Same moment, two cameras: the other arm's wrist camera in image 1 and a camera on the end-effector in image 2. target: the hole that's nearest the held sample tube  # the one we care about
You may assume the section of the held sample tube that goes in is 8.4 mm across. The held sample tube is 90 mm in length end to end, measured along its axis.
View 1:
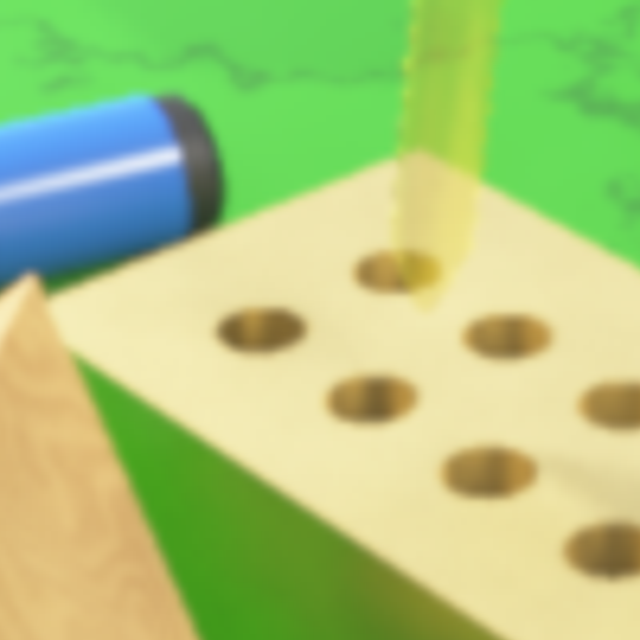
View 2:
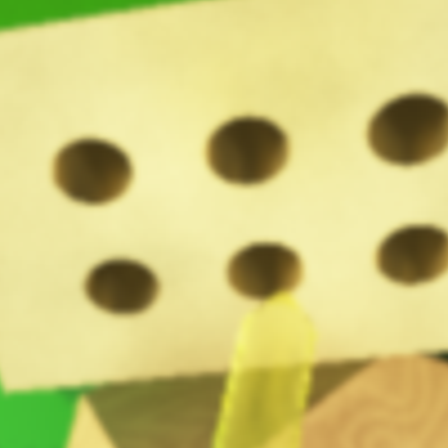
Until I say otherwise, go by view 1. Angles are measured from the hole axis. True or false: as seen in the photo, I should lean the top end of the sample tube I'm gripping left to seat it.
True
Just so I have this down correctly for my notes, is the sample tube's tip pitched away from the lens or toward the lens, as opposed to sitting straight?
Toward
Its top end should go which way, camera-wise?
Toward the camera.
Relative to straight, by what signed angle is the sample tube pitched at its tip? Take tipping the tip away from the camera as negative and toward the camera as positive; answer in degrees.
+11°
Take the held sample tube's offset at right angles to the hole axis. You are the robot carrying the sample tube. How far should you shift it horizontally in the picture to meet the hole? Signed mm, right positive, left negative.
-5.6 mm
